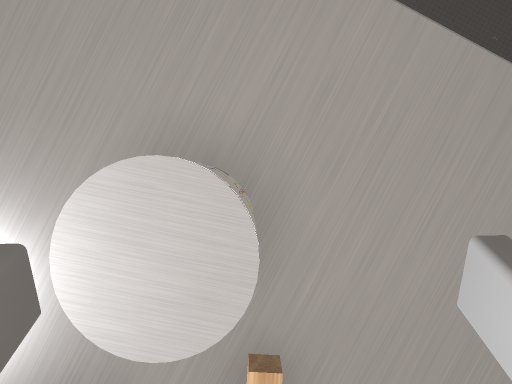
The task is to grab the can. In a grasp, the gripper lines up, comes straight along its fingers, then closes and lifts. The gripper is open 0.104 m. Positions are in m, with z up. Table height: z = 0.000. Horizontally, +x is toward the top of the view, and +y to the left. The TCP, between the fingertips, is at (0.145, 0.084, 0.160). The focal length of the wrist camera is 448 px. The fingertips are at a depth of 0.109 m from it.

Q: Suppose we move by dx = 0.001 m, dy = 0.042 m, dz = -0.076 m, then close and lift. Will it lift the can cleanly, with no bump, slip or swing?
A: Yes.

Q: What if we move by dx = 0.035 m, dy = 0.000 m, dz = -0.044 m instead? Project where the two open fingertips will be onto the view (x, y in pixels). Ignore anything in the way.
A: (94, 147) and (403, 143)

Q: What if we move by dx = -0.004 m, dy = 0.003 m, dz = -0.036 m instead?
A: (77, 267) and (400, 262)

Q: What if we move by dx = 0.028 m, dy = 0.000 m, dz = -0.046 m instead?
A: (97, 168) and (400, 164)
